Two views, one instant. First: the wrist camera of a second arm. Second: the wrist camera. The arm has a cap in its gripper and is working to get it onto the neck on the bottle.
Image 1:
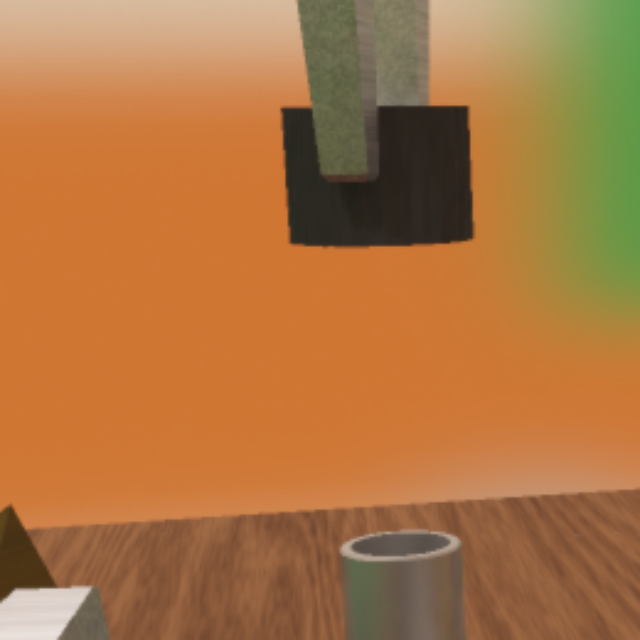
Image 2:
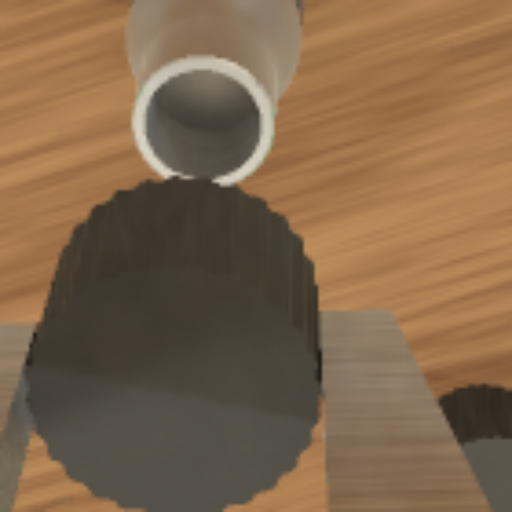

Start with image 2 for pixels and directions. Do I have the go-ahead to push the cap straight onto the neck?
Yes. It's lined up and straight, so slide it straight on.
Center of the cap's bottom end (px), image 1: (382, 240)
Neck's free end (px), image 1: (400, 544)
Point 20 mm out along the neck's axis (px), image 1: (392, 399)
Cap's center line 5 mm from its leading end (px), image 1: (380, 202)
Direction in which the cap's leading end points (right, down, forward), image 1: [0.01, 0.98, 0.22]
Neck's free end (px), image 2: (203, 125)
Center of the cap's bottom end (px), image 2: (186, 296)
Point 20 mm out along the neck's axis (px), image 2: (193, 198)
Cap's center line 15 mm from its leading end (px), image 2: (176, 383)
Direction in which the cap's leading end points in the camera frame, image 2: [-0.01, -0.45, 0.89]
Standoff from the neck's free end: 41.1 mm
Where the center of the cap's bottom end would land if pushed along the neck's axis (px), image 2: (207, 125)
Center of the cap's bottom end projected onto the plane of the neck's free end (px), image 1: (399, 545)
